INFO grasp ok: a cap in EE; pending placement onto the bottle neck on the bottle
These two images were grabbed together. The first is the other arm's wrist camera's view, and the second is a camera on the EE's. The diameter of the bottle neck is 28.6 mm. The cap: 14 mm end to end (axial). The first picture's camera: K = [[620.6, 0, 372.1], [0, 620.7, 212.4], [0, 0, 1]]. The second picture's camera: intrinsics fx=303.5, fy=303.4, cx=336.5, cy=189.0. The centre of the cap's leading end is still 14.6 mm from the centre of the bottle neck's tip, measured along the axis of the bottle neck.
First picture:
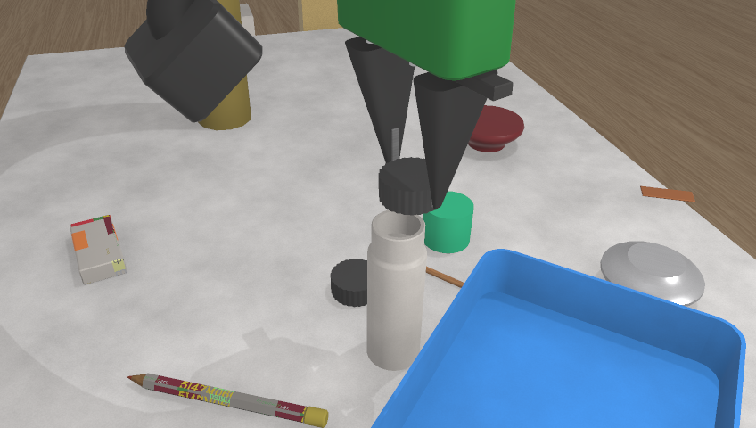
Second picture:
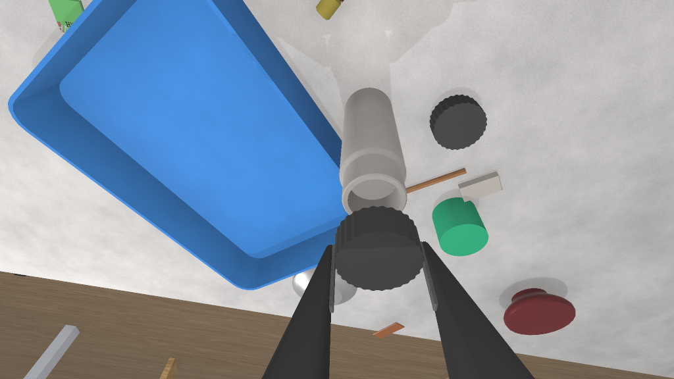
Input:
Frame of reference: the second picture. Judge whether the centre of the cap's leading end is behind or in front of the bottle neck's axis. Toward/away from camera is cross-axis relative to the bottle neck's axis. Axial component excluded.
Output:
Behind

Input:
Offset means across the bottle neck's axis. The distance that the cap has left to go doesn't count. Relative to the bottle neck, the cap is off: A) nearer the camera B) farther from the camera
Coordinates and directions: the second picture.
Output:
B
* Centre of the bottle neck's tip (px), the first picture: (398, 223)
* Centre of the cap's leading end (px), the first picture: (411, 196)
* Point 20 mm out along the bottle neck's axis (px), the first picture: (399, 192)
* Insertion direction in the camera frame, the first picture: [-0.01, 0.82, 0.58]
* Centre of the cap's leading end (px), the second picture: (376, 237)
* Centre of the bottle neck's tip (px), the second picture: (374, 200)
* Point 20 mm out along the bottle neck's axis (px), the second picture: (376, 233)
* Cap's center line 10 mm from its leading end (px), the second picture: (378, 255)
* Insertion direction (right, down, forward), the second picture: [0.05, -0.61, 0.79]
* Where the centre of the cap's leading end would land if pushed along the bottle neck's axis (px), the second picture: (374, 213)
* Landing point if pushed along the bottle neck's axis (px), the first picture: (410, 219)

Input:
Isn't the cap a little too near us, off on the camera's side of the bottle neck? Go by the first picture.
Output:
No

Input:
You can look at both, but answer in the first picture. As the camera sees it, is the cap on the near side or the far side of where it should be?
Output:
the far side
